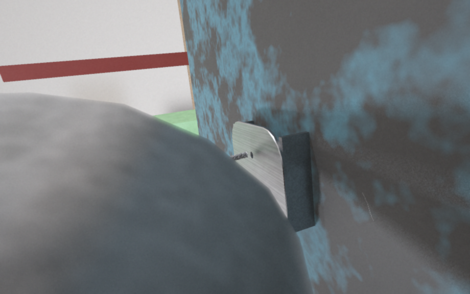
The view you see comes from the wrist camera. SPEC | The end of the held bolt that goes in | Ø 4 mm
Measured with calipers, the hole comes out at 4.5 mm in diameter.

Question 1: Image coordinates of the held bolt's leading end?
(247, 154)
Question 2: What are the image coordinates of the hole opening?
(251, 155)
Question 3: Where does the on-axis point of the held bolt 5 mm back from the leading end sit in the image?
(239, 156)
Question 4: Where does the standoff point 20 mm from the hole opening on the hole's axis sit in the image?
(221, 161)
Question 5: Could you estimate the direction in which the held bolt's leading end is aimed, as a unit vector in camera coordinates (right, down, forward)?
[0.95, -0.25, 0.16]
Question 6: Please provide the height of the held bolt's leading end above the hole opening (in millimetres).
3.1
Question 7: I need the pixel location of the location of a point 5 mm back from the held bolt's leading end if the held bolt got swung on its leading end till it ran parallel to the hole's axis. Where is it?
(239, 156)
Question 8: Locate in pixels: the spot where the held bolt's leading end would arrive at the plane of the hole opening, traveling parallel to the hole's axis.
(251, 153)
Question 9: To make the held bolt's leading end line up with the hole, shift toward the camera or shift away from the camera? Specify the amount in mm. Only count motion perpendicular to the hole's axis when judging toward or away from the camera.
0.4 mm away
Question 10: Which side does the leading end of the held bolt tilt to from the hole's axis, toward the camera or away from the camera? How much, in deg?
Unclear from this view: probably between 32 degrees toward and 7 degrees away. A closer look or another angle would help.
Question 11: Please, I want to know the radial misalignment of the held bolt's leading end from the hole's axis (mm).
1.1
